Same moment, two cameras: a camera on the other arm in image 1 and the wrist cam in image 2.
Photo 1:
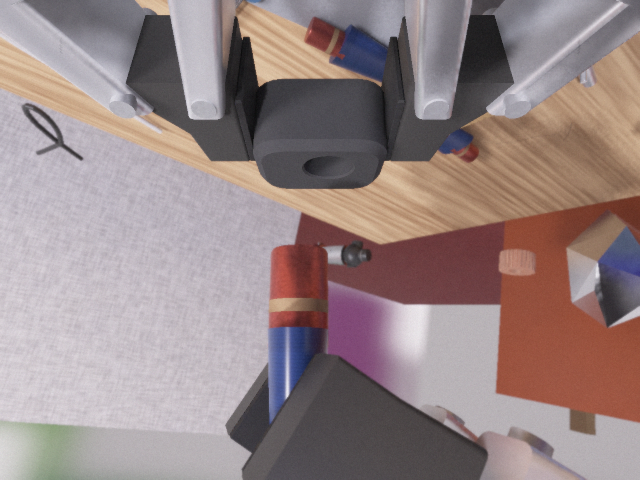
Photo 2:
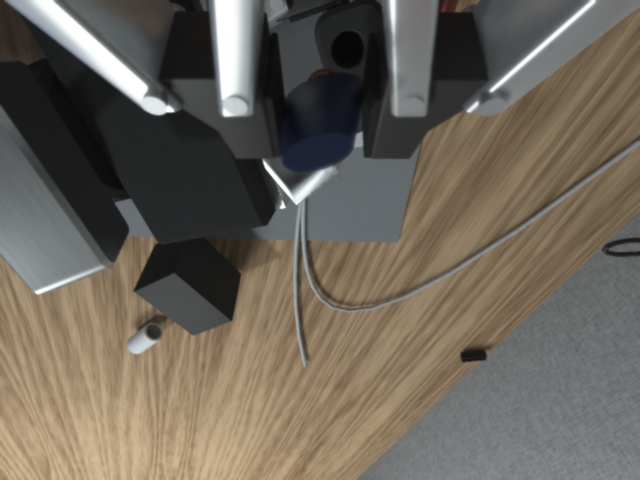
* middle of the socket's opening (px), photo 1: [328, 168]
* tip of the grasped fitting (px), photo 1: [299, 251]
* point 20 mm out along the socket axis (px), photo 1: [328, 253]
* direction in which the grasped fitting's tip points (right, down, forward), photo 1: [0.00, -0.96, 0.27]
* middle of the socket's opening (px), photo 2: [348, 49]
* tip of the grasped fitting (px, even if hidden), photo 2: [324, 87]
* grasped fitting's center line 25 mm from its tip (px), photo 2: [322, 105]
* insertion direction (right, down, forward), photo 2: [0.01, -0.51, 0.86]
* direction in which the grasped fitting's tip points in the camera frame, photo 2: [0.03, -0.51, 0.86]
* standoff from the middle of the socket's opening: 21.9 mm
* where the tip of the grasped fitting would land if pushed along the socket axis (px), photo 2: [324, 77]
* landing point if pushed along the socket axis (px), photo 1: [300, 146]
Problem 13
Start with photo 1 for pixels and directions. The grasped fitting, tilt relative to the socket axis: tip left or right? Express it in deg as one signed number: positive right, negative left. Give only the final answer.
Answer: -0.1
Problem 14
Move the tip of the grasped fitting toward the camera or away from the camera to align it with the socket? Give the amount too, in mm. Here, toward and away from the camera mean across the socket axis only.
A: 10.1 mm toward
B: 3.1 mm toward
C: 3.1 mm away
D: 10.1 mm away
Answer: D
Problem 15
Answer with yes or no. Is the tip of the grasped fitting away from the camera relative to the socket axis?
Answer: no
